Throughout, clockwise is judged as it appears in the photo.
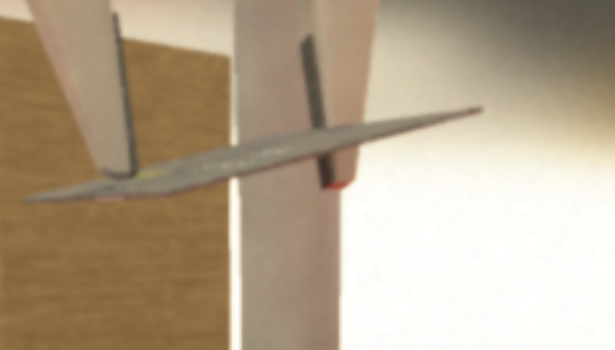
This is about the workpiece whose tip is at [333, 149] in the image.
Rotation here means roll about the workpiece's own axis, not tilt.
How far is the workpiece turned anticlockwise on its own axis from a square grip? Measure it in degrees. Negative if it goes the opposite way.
16
